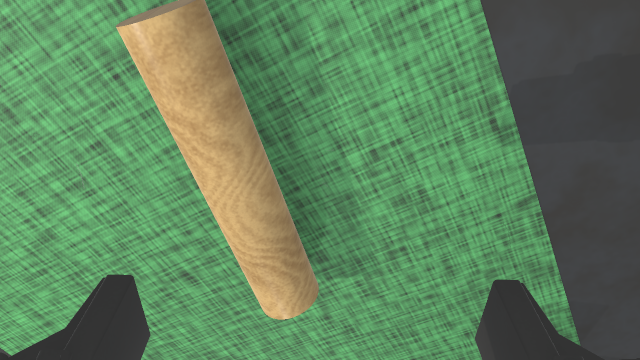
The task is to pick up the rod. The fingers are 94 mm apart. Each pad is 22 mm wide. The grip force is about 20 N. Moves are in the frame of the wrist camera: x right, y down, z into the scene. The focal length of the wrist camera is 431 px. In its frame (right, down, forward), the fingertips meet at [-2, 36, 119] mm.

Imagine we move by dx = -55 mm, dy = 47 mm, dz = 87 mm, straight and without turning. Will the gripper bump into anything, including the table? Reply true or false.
false

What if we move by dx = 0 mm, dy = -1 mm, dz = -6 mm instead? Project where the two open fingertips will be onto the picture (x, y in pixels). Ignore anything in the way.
[134, 310] and [491, 314]

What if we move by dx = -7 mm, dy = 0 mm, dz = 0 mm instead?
[117, 306] and [457, 310]

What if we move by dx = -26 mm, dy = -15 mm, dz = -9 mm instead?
[28, 256] and [395, 261]

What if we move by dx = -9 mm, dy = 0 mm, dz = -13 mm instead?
[83, 322] and [465, 326]
